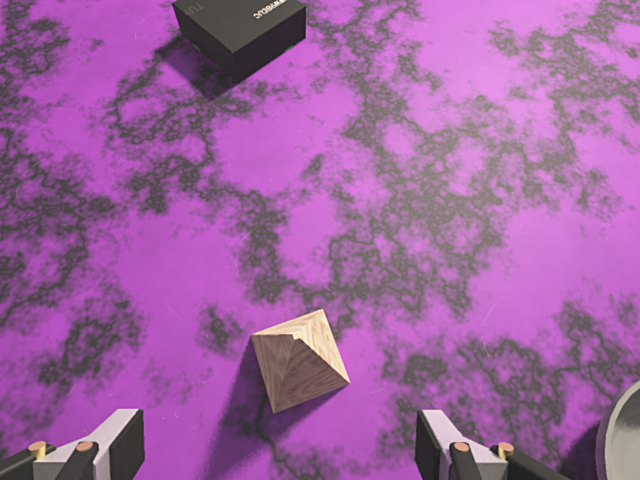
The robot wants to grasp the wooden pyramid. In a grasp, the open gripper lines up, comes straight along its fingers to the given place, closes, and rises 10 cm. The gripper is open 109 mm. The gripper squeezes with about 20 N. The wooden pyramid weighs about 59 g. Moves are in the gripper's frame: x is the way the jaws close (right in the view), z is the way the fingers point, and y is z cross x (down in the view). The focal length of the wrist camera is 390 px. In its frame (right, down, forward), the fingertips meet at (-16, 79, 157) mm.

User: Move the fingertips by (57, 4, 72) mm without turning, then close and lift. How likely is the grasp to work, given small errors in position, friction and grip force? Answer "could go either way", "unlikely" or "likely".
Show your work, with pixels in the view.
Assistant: Open fingertips: (295, 366) and (478, 367)
Their height above the table: 45 mm
Way in: a finger hits the wooden pyramid at (287, 363).
Answer: unlikely
